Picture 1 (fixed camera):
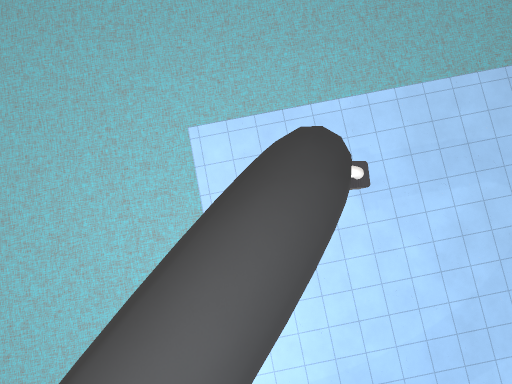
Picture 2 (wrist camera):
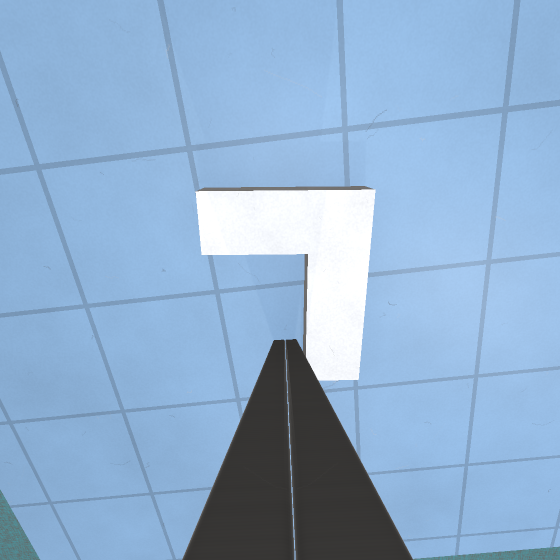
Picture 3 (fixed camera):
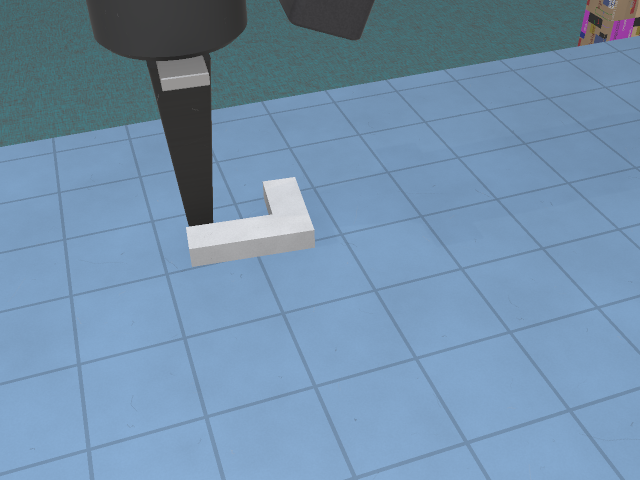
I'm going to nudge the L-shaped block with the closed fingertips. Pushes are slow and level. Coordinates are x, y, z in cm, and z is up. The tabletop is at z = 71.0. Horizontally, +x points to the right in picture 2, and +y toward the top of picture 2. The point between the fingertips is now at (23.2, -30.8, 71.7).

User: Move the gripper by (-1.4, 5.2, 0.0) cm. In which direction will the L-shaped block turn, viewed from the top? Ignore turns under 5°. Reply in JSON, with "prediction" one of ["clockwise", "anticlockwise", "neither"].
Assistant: {"prediction": "clockwise"}

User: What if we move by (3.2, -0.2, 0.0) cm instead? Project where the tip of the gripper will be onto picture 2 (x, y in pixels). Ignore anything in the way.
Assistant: (367, 355)

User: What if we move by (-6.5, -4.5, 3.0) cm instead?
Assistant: (101, 511)

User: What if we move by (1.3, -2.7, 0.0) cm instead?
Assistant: (316, 408)
